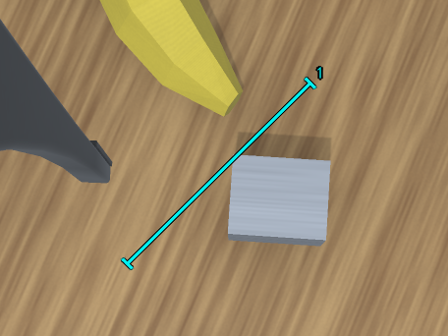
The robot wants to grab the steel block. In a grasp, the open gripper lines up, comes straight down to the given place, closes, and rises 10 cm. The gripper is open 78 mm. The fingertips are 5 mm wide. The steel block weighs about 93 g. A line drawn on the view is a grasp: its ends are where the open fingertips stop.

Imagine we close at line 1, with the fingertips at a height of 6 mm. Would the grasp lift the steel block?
No
